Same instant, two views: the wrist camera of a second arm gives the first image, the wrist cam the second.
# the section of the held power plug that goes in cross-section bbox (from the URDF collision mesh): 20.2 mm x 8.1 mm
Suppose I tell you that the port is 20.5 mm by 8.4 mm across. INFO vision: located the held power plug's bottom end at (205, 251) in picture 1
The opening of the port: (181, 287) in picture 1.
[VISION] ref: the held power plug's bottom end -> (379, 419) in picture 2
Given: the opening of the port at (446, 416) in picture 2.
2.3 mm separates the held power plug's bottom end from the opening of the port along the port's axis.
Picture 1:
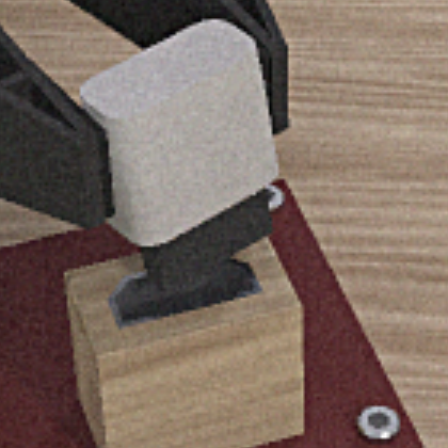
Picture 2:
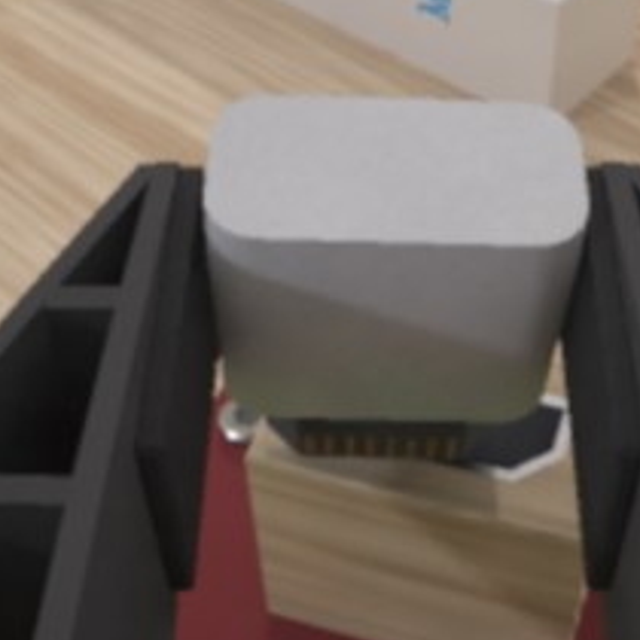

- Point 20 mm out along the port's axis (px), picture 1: (174, 189)
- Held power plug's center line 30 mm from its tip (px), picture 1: (172, 91)
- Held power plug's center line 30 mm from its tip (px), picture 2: (394, 205)
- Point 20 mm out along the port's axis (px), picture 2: (453, 262)
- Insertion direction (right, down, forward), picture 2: [0.00, 0.69, 0.72]
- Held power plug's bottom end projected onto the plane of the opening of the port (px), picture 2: (380, 435)
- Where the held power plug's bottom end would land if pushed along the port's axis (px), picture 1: (205, 262)
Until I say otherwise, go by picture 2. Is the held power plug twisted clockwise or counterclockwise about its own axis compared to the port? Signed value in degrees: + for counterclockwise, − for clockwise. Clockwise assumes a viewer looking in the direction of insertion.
18
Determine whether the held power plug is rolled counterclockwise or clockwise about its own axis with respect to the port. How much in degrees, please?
Counterclockwise, 18 deg
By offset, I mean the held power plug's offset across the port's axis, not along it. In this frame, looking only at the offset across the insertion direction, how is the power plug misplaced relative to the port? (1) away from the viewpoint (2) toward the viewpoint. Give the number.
2
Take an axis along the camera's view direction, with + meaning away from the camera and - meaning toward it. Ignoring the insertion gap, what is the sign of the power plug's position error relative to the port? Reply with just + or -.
-
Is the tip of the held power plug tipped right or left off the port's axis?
Left
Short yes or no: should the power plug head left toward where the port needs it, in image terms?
No
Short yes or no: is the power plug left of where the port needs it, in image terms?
Yes
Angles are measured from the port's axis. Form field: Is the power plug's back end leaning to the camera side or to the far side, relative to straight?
The back end leans 8° to the camera side.
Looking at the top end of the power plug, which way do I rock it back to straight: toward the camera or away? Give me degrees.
Away from the camera, 8°
